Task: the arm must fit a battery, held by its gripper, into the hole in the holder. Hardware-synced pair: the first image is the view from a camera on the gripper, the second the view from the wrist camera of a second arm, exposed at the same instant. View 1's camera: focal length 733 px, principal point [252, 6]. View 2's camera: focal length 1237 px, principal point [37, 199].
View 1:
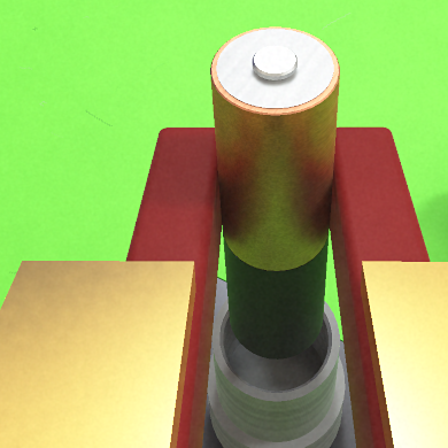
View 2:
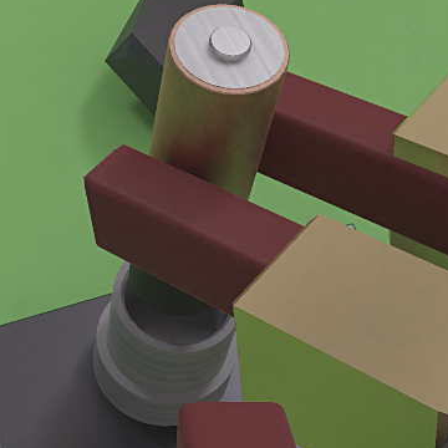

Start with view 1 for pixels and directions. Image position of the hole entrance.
[275, 335]

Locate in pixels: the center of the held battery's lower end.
[276, 313]

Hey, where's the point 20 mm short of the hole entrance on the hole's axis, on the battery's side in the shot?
[276, 277]

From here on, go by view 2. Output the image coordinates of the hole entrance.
[177, 295]

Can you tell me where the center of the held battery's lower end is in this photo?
[176, 276]

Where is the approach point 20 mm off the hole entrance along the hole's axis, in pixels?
[190, 238]

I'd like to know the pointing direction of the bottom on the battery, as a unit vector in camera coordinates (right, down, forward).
[-0.03, 0.58, 0.81]

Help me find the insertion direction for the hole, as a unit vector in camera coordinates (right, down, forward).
[-0.03, 0.59, 0.81]

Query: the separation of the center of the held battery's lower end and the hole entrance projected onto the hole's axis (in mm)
5.8 mm

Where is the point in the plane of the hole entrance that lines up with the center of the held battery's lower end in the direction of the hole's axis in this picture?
[172, 291]

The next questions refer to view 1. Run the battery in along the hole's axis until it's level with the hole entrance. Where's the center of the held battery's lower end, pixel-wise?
[276, 329]

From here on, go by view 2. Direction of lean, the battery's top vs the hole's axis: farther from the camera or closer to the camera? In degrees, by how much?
0°

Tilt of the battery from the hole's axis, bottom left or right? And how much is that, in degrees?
0°

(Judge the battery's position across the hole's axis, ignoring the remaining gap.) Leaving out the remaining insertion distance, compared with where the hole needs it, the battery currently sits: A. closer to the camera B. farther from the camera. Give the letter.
B

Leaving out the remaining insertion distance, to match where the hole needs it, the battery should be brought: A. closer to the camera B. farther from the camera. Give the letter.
A

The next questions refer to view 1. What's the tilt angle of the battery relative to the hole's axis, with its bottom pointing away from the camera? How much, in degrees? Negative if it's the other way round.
0
